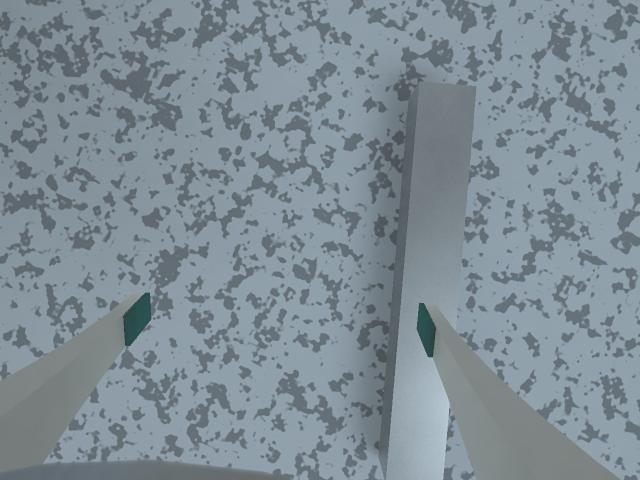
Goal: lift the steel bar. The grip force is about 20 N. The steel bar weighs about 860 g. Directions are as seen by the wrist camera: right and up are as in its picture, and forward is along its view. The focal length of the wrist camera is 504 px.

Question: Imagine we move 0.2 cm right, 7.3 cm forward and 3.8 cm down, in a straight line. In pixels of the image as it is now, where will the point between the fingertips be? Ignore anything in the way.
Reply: (301, 371)

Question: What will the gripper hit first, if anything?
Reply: The steel bar

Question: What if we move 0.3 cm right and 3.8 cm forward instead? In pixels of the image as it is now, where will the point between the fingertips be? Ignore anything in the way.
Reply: (299, 297)

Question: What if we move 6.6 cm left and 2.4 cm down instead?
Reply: (71, 388)

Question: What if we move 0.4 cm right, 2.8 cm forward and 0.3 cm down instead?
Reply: (301, 308)

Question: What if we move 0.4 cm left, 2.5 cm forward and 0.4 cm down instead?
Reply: (278, 312)

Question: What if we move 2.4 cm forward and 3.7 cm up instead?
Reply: (289, 196)

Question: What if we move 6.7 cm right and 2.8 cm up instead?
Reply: (503, 219)

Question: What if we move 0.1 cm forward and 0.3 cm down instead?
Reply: (284, 319)

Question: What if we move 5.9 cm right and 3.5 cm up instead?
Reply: (476, 198)
